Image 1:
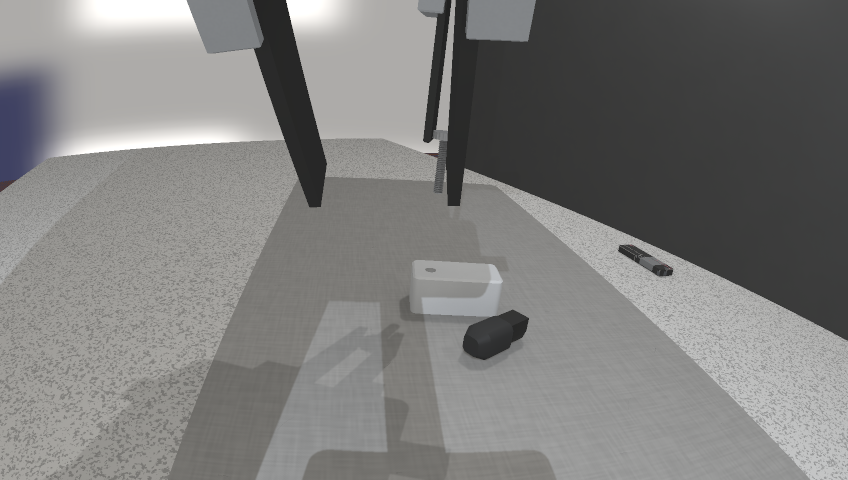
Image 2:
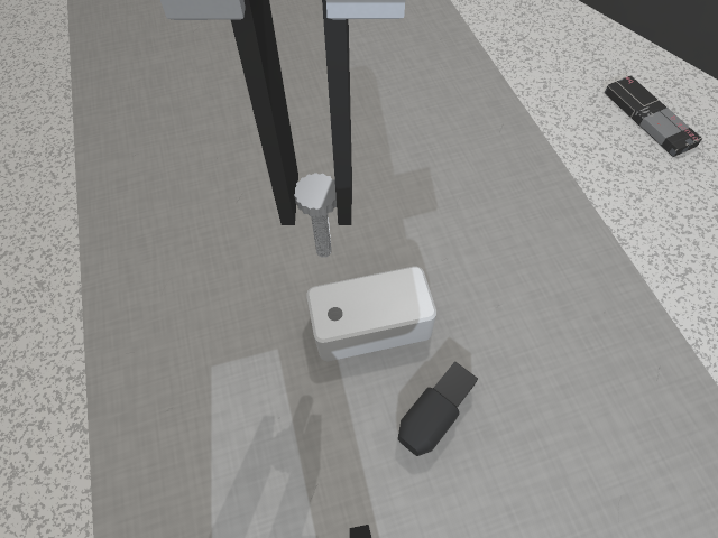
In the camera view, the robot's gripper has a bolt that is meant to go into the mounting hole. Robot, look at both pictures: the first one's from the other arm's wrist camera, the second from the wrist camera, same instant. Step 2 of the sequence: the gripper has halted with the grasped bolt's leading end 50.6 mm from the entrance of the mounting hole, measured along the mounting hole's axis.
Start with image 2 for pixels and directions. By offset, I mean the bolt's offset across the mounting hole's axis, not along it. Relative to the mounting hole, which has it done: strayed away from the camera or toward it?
away
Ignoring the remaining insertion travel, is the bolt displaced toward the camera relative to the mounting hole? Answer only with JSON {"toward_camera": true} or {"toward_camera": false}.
{"toward_camera": false}
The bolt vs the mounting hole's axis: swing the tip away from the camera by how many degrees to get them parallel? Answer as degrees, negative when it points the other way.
-2
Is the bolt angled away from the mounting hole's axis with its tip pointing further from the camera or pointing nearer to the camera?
further
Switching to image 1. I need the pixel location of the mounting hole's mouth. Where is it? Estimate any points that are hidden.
(430, 270)
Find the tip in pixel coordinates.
(437, 192)
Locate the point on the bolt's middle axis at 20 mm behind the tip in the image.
(441, 161)
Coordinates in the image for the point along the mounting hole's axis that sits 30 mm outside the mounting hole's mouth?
(434, 225)
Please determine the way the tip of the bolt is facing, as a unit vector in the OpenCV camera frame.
[-0.11, 0.92, 0.38]
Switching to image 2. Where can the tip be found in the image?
(324, 251)
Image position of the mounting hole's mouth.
(335, 313)
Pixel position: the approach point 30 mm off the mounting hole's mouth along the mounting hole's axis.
(329, 283)
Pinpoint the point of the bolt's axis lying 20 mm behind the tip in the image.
(320, 222)
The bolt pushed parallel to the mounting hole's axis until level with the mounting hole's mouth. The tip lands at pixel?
(334, 308)
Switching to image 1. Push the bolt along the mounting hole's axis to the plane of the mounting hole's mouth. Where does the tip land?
(430, 268)
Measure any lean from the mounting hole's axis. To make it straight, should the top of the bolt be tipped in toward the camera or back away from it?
It should be tipped 2 degrees back away from the camera.
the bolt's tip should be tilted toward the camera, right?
yes
